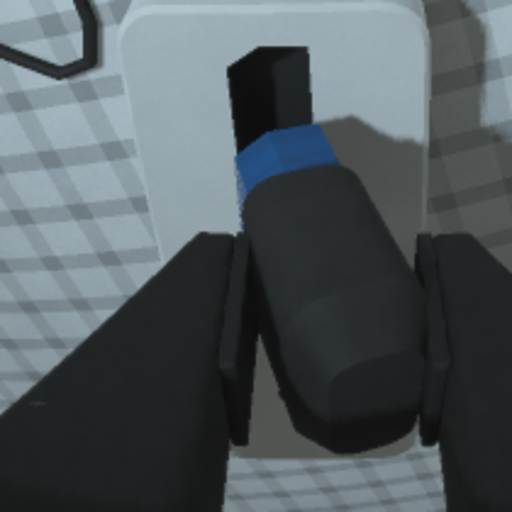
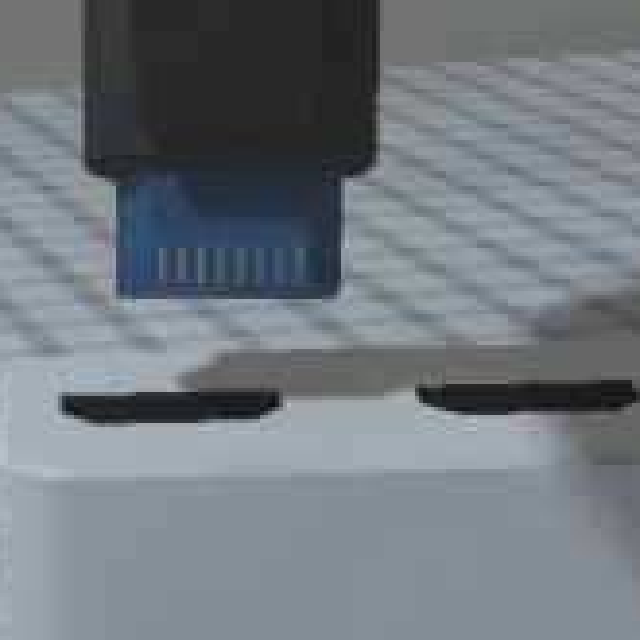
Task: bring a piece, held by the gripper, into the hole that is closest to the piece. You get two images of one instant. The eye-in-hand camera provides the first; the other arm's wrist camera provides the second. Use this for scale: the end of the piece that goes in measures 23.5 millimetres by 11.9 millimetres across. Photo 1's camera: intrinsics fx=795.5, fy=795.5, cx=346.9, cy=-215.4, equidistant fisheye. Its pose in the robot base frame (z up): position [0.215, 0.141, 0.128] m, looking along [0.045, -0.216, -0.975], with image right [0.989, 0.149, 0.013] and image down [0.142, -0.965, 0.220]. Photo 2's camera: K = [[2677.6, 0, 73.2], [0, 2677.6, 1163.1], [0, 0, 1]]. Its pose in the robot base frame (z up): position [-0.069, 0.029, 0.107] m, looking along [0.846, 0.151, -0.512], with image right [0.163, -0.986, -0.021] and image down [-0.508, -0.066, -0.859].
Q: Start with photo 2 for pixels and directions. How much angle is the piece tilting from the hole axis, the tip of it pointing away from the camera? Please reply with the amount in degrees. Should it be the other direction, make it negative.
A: -18
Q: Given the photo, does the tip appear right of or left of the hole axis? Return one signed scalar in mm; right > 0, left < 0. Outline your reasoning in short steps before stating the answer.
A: Tip at [228, 293], hole at [171, 406]
Gap along the axis ≈ 11.4 mm
Pushed straight in, it lands at [227, 402]
Its miss has a component of 56.2 px right
Scale that way ≈ 9.35 px/mm
Offset = 56.2 / 9.35 = 6.0 mm
Final answer: 6.0
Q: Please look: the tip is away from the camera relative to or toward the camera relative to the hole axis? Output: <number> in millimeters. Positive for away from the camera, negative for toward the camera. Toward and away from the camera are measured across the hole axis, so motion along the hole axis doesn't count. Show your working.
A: Photo 2: tip at [228, 293], hole at [171, 406]
Photo 1: tip at [278, 192], hole at [271, 113]
Let g be the gap along the axis, d the offset away from photo 2's camera, and s the offset to the right in photo 2
s ≈ 6.0 mm
In photo 2 it looks 11.4 mm out along the axis: 0.97 g + 0.26 d = 11.4
In photo 1 it looks 2.2 mm across the axis (right is positive): 0.99 d + 0.11 s = 2.2
Solving: g = 11.3 mm, d = 1.6 mm
Final answer: 1.6
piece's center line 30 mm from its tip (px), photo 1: [348, 350]
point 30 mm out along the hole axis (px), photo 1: [255, 255]
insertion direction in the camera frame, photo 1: [-0.01, -0.22, 0.98]
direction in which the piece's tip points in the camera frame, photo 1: [-0.33, -0.22, 0.92]
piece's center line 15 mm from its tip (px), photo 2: [230, 142]
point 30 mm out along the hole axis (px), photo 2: [170, 109]
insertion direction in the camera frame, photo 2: [0.02, 0.86, 0.51]
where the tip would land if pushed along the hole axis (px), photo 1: [282, 143]
